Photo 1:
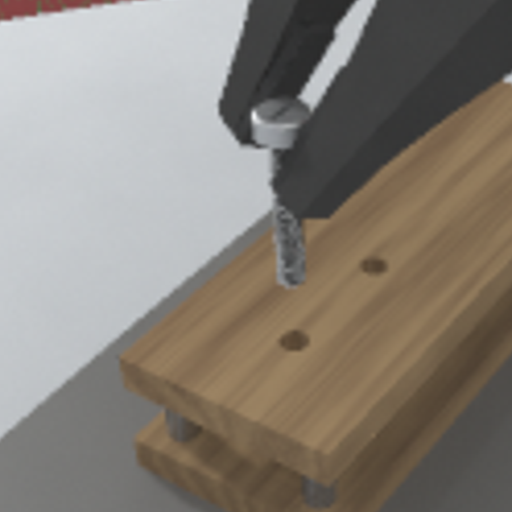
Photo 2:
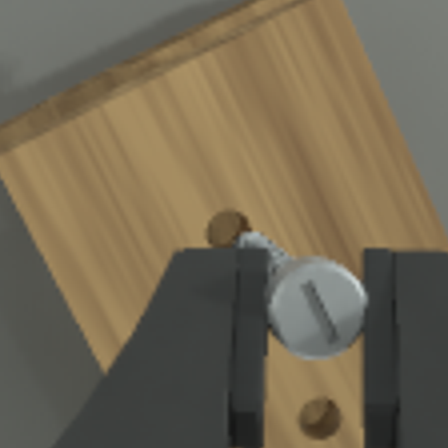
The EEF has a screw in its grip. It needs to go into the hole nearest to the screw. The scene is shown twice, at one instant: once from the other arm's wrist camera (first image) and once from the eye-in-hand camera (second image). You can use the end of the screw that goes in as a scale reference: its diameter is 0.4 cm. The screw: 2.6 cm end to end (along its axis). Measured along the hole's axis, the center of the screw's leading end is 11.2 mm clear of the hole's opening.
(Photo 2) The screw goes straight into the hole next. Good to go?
Yes. It's lined up and straight, so push it straight in.
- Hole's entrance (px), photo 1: (294, 341)
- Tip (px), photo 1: (291, 279)
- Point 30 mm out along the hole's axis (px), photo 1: (285, 161)
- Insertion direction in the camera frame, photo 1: [0.04, 0.68, 0.73]
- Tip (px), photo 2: (250, 253)
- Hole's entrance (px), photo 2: (228, 232)
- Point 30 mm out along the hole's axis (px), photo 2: (299, 293)
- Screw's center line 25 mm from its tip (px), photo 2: (315, 309)
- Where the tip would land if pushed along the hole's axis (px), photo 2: (227, 232)
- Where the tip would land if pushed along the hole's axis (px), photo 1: (295, 341)
